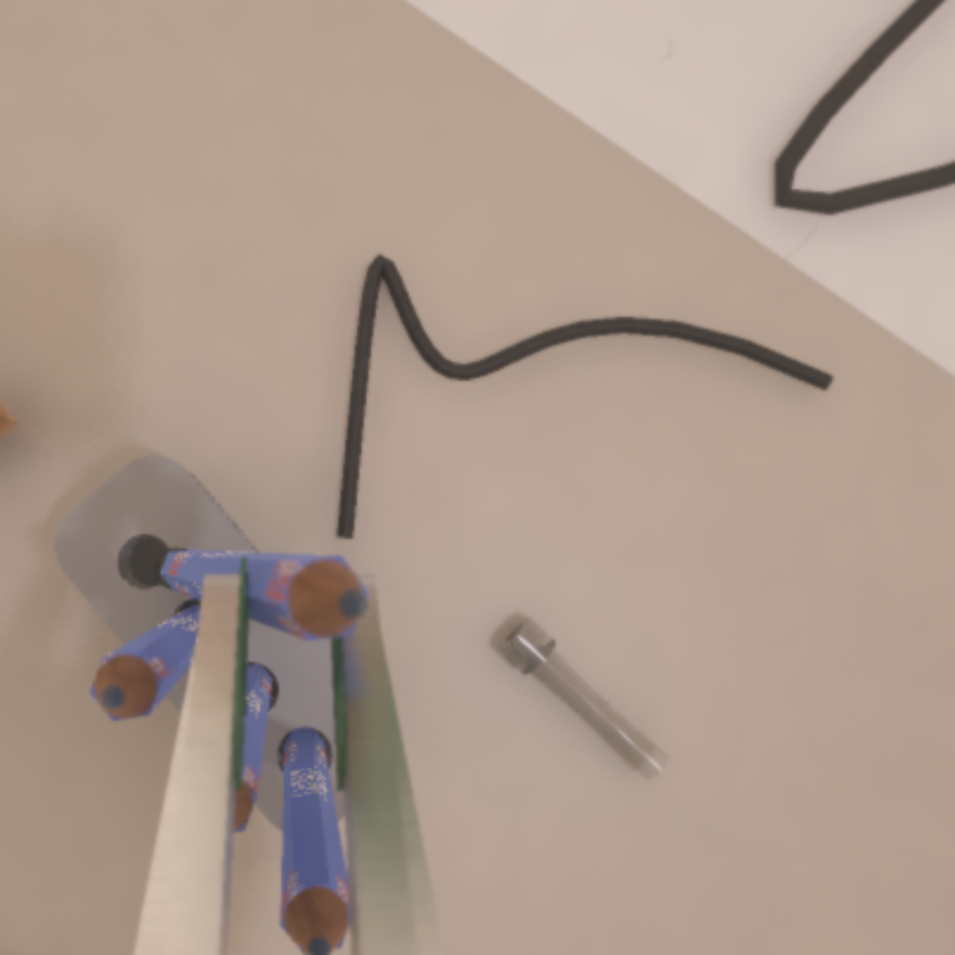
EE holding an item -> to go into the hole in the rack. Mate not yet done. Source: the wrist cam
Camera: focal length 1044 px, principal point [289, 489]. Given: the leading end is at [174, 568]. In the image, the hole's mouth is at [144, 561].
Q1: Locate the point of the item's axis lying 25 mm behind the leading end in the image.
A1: [189, 571]
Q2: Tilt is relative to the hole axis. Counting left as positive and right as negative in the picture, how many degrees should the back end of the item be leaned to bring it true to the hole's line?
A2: 13.0°
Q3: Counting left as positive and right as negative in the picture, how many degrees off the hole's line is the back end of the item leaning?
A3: -13.0°
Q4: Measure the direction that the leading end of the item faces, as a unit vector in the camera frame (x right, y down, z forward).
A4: [-0.23, 0.05, 0.97]
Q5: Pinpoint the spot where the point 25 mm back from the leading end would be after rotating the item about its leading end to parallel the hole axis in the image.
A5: [160, 570]
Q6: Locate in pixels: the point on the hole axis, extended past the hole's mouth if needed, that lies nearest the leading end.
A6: [144, 561]
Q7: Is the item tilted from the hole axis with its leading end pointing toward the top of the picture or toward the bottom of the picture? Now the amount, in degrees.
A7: 0.3° up
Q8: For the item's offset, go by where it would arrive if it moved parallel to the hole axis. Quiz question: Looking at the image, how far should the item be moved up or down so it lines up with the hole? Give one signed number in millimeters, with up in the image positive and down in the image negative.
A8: +1.4 mm
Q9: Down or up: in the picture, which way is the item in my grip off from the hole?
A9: down
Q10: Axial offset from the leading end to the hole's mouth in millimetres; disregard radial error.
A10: Hard to tell when looking along the axis: about 0 to 19 mm. A side view would settle it.
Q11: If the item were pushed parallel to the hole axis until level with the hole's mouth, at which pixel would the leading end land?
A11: [174, 568]
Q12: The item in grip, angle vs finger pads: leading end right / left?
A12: left
